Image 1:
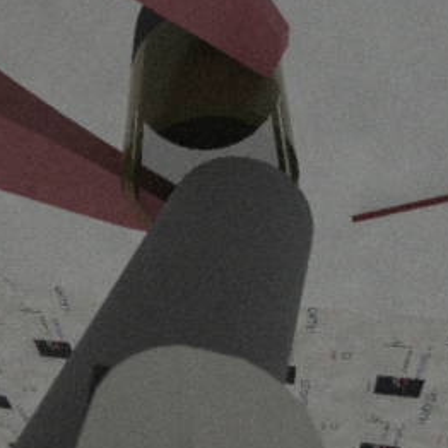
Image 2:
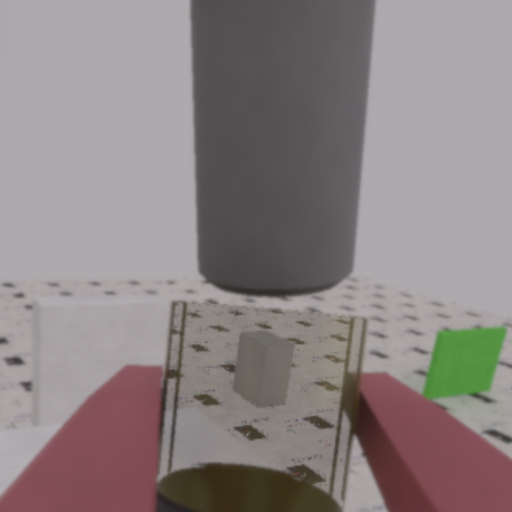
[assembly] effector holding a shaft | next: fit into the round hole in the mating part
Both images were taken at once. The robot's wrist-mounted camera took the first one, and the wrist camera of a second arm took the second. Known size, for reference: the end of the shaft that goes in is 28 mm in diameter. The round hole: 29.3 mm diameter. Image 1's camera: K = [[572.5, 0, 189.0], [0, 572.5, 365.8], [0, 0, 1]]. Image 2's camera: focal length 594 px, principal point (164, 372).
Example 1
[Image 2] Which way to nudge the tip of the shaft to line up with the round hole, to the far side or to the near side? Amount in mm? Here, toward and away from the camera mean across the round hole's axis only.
7.2 mm to the near side

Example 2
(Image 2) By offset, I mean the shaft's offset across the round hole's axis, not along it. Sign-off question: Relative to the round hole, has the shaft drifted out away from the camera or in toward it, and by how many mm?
Out away from the camera, 7.2 mm

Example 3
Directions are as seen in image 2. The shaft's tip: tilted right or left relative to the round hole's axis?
Right

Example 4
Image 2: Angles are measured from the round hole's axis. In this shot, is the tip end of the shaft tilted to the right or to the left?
It's tilted to the right.

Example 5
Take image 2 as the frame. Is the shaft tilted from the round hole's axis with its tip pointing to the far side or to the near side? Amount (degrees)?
20° to the far side

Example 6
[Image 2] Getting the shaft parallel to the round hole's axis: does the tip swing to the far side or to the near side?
Near side

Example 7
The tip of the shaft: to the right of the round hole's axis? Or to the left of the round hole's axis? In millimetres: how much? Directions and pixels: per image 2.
0.5 mm right

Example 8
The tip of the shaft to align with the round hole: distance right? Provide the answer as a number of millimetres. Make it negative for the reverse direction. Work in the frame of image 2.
-0.5

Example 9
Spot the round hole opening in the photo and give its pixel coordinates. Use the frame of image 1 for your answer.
(209, 185)

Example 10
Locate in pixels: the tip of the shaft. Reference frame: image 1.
(240, 224)

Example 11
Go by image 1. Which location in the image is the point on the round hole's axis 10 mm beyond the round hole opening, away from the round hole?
(210, 222)

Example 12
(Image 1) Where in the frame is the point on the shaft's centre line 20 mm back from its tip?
(217, 281)

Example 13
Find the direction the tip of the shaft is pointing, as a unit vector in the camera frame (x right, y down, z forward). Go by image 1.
[0.25, -0.65, 0.72]

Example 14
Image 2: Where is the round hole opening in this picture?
(267, 309)

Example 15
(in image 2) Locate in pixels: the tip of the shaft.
(273, 277)

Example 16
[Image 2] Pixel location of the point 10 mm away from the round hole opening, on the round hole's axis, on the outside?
(273, 251)

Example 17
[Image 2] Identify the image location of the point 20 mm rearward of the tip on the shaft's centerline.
(276, 163)

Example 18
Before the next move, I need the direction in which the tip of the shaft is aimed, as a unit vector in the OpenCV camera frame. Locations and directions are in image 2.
[0.05, 0.91, 0.42]

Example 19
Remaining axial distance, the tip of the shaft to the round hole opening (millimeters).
6.1 mm

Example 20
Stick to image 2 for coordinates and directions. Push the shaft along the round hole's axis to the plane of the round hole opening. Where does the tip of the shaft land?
(270, 310)

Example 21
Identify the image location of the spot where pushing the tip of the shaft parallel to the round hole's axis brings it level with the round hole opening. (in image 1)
(238, 202)

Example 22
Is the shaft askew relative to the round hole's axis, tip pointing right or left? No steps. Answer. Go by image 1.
Right

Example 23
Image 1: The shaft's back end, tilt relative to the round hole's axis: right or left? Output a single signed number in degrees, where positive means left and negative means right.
13
